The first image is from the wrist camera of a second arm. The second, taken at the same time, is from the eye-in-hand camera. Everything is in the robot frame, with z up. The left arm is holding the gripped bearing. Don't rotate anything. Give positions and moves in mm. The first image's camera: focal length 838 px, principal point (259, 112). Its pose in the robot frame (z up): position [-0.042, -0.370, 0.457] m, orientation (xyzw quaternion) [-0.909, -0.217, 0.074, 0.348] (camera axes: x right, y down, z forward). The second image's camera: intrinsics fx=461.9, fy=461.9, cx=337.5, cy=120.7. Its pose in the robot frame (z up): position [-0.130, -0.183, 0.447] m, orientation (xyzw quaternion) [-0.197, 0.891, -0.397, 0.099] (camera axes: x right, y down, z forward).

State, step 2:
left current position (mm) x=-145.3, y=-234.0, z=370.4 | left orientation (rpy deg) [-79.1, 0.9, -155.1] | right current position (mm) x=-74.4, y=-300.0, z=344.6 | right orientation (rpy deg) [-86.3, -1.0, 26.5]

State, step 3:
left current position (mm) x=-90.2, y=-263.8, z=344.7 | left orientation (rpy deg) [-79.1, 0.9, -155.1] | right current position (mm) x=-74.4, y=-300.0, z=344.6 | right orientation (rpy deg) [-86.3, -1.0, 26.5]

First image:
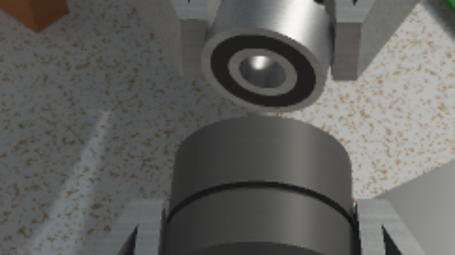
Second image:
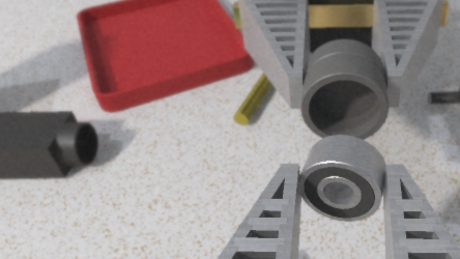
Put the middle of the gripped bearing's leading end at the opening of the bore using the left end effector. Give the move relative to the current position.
x=10.6, y=-21.5, z=1.5
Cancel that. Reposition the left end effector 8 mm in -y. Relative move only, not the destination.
x=0.0, y=-8.0, z=0.0
